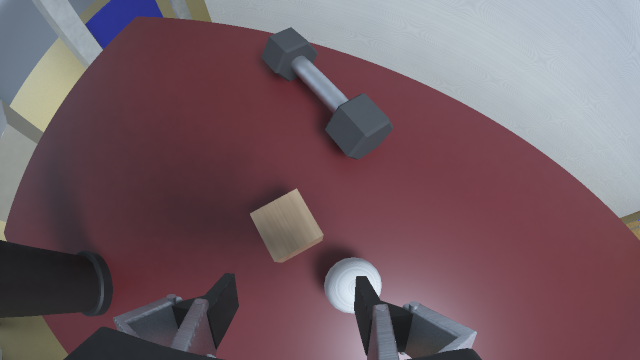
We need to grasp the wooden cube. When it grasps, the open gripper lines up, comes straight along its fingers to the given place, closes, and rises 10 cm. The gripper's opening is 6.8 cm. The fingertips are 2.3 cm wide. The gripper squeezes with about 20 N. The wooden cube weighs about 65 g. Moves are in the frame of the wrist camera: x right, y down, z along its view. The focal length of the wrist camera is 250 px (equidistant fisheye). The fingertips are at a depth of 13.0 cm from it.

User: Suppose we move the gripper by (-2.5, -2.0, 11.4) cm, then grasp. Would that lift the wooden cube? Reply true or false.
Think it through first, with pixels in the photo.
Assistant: Open fingertips: (247, 223) and (314, 224)
Their height above the table: 1.4 cm
Way in: a finger hits the wooden cube at (314, 240).
Answer: false
